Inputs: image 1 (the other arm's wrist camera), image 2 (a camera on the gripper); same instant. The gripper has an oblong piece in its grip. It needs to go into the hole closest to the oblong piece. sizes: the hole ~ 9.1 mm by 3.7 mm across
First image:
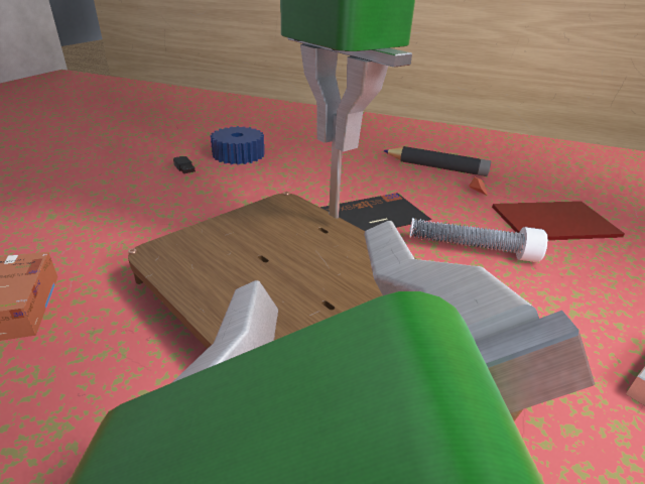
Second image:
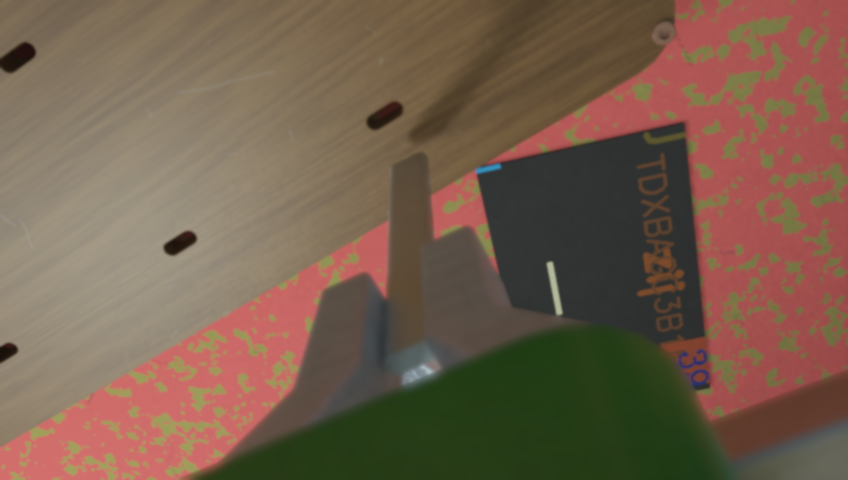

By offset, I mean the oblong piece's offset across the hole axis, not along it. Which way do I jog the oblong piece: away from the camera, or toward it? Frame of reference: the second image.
toward

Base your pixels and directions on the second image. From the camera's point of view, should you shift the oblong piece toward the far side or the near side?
The near side

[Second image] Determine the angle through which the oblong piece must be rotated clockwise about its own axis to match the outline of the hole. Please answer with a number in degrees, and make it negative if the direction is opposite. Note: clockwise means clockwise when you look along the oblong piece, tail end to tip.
-6

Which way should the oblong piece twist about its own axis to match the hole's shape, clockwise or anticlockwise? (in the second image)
anticlockwise

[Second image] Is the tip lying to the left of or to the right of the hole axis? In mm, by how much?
5.8 mm right

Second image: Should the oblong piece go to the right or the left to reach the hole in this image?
The left

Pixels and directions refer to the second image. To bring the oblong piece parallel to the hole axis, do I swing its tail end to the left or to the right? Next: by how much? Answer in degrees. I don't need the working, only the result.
1 degree left

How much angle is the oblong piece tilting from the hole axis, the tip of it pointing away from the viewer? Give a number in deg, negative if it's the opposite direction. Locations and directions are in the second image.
0

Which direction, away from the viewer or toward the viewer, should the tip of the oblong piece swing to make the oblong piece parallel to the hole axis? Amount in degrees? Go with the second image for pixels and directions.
0 degrees
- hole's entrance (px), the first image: (323, 230)
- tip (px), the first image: (333, 215)
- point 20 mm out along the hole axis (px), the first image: (324, 205)
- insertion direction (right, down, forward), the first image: [-0.04, 0.84, 0.55]
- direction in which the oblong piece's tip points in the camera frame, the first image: [-0.03, 0.84, 0.54]
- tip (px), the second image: (409, 165)
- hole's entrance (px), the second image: (385, 115)
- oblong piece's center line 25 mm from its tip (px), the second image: (410, 214)
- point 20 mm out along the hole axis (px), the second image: (382, 148)
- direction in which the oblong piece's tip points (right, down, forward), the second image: [-0.02, -0.45, 0.90]
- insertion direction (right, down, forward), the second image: [-0.01, -0.45, 0.89]
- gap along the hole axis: 8.3 mm
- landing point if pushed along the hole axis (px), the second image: (409, 151)
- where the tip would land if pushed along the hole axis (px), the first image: (332, 225)

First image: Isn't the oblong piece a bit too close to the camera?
No
